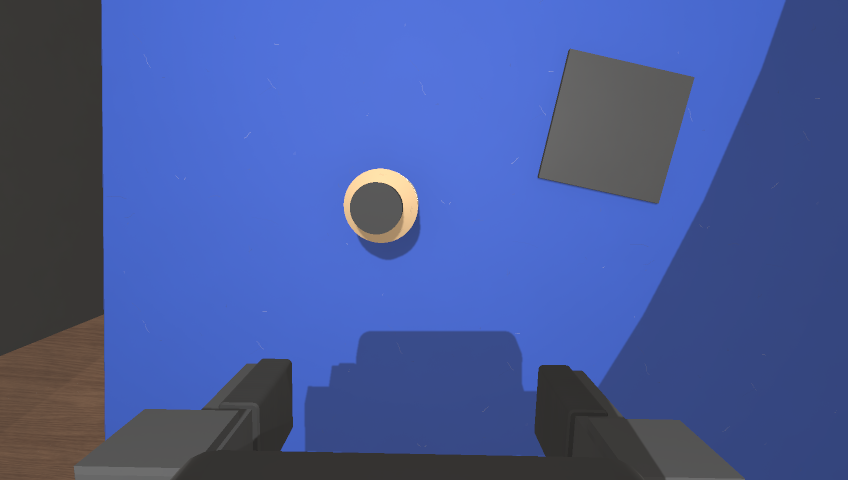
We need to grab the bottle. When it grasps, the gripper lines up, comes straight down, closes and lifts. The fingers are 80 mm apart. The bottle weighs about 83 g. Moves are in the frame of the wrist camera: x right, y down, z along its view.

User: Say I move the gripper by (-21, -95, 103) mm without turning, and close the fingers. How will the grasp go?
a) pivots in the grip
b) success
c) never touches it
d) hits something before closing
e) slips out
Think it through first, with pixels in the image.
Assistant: Open fingertips: (314, 163) and (451, 166)
Their height above the table: 67 mm
Way in: clear.
The fingers overlap it by 23 mm from their tips.
They meet a corner or a slope.
That's too steep for friction to hold.
Answer: e
